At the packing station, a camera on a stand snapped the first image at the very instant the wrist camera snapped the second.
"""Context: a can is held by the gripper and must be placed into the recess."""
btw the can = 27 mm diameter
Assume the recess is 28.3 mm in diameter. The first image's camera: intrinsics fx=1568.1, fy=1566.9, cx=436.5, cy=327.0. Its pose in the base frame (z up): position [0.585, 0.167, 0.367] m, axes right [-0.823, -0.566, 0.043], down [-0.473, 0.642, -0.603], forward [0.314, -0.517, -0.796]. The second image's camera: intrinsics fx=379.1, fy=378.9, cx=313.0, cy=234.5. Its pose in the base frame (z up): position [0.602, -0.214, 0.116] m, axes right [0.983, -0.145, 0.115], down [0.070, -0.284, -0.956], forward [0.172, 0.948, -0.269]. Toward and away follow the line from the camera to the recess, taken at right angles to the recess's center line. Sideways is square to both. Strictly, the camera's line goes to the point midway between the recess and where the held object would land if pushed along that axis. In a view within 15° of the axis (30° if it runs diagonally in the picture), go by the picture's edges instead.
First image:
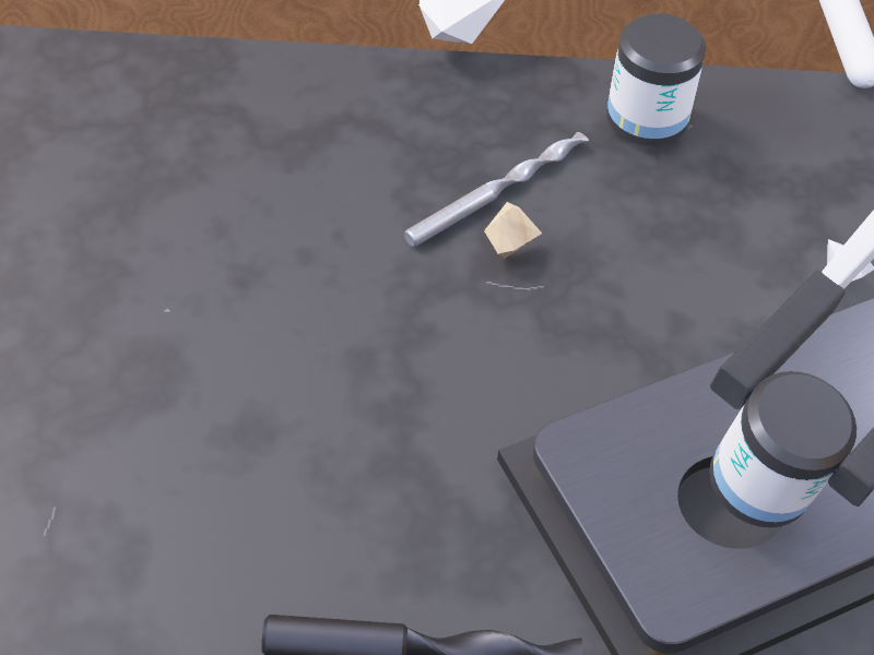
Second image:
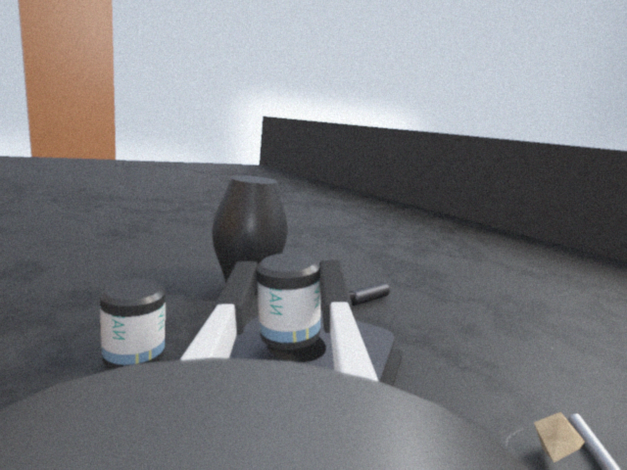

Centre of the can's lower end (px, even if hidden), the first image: (758, 483)
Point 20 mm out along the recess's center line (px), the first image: (747, 459)
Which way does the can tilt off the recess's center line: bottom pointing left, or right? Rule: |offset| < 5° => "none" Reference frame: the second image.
Right
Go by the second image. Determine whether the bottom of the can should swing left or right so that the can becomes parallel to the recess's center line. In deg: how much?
7° left
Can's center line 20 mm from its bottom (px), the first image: (783, 447)
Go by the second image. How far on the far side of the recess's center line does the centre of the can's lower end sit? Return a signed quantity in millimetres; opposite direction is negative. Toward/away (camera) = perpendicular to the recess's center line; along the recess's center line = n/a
-5.0
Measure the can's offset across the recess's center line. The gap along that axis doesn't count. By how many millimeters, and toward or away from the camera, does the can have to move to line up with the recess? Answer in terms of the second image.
5.0 mm away from the camera.
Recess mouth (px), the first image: (731, 501)
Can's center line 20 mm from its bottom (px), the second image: (289, 296)
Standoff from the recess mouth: 6.8 mm
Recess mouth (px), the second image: (296, 344)
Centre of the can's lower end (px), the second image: (290, 336)
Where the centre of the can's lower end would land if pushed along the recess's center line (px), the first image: (753, 496)
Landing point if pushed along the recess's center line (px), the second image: (289, 349)
